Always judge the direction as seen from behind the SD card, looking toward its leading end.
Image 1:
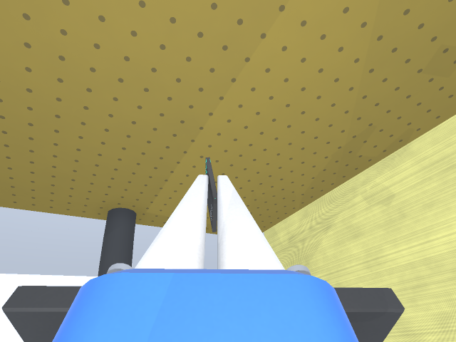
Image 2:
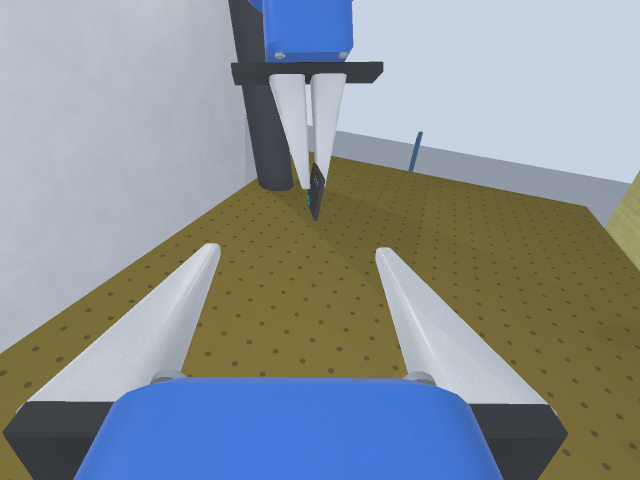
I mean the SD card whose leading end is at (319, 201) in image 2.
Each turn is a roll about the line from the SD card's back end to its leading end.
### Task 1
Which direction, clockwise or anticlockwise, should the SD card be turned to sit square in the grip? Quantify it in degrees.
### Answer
Clockwise, 10.3°

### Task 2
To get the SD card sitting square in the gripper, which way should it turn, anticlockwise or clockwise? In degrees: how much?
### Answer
Clockwise, 10.3°
